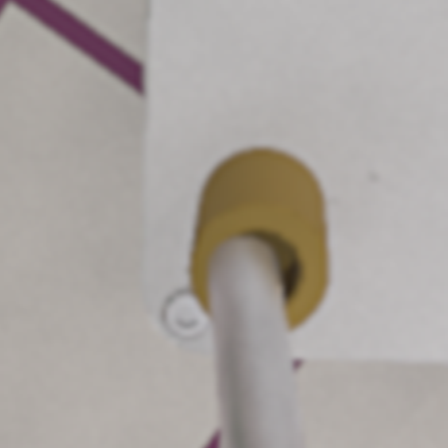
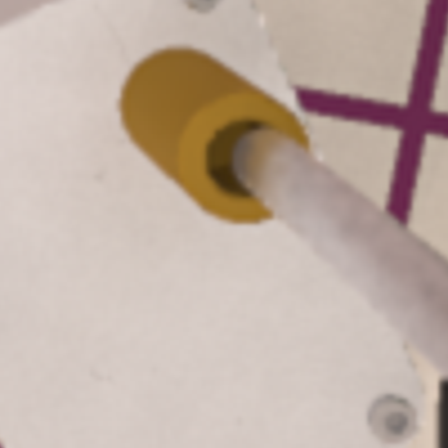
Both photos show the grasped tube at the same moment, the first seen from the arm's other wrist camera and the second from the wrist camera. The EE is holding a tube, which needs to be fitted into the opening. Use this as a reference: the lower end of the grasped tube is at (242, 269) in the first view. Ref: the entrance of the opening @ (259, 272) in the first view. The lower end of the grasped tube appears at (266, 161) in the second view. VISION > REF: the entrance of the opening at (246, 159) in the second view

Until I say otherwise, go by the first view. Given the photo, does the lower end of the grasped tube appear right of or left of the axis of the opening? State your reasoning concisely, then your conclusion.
Tip at (242, 269), opening at (259, 272)
Gap along the axis ≈ 1.1 mm
Pushed straight in, it lands at (243, 266)
Its miss has a component of 16.5 px left
Scale that way ≈ 9.65 px/mm
Offset = 16.5 / 9.65 = 1.7 mm
So: left

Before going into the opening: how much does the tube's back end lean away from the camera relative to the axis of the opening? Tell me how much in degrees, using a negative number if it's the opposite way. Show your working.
Tip at (242, 269)
30 mm back along its center line: (257, 394)
If it were straight, that would be at (236, 366)
The difference has a component of 28.0 px farther from the camera
At about 10.54 px/mm, that's 28.0 / 10.54 = 2.7 mm
Its back end leans asin(2.7 / 30) = 5° that way, so its tip points closer to the camera
So: +5

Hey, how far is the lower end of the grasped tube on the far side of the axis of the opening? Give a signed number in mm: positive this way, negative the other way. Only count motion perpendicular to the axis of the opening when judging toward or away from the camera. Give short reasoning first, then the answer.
The first view: tip at (242, 269), opening at (259, 272)
The second view: tip at (266, 161), opening at (246, 159)
Let g be the gap along the axis, d the offset away from the first view's camera, and s the offset to the right in the first view
s ≈ -1.7 mm
In the first view it looks -0.2 mm out along the axis: 0.29 g + 0.96 d + 0.01 s = -0.2
In the second view it looks 1.6 mm out along the axis: 0.4 g - 0.81 d - 0.43 s = 1.6
Solving: g = 1.1 mm, d = -0.5 mm
So: -0.5
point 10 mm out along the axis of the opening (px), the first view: (258, 301)
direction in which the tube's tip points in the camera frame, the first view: [-0.06, -0.40, 0.91]
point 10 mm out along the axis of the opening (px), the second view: (278, 185)
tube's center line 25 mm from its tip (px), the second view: (331, 216)
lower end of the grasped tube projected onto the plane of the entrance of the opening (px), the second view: (262, 158)

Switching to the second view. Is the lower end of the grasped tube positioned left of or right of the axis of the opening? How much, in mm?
1.8 mm right
